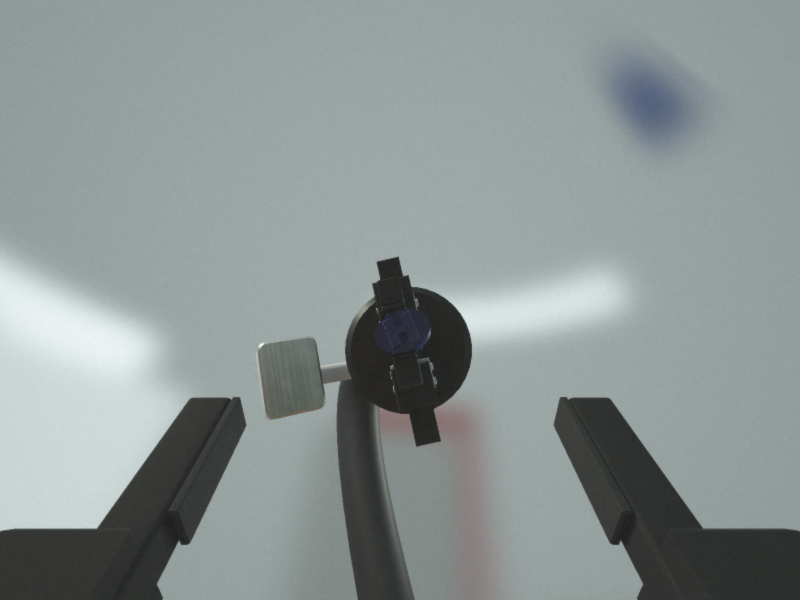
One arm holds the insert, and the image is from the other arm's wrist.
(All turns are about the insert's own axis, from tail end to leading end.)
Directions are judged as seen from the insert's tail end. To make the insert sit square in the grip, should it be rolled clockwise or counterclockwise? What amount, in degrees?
counterclockwise, 10°
